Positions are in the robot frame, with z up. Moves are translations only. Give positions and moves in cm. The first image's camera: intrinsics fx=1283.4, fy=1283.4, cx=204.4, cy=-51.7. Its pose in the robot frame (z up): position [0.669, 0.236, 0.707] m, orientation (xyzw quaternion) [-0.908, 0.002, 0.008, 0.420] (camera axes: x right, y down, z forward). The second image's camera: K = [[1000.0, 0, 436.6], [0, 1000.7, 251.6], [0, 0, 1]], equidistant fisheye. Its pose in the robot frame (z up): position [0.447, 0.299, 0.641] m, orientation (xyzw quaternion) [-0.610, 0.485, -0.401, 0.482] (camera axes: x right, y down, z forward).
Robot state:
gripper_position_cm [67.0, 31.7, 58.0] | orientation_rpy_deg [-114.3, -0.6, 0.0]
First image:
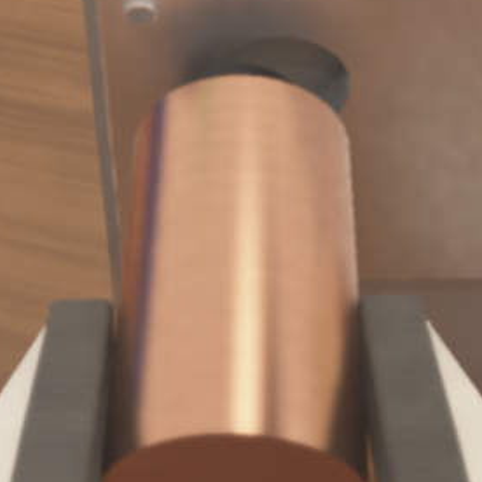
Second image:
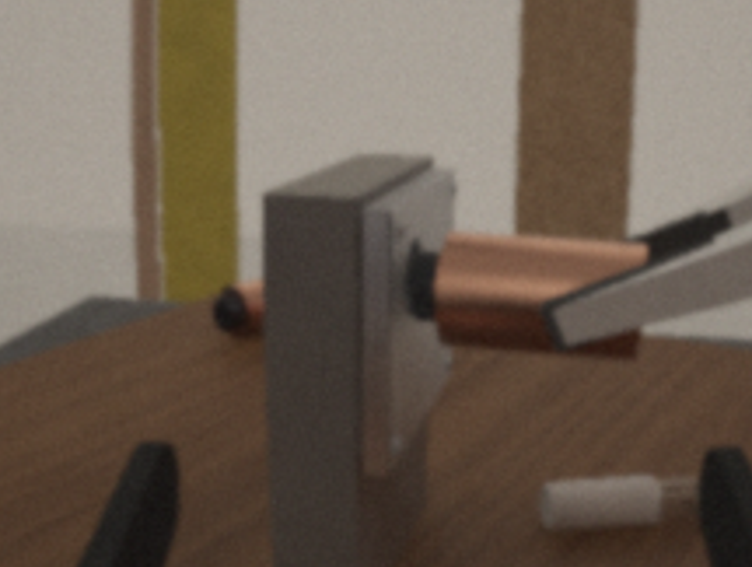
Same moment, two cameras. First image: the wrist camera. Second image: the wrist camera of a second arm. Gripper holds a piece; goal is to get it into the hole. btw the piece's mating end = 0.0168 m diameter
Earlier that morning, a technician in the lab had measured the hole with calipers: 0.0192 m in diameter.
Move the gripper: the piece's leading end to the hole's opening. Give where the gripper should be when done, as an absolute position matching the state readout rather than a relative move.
[67.5, 31.9, 58.1]
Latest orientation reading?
[-114.3, -0.6, 0.0]
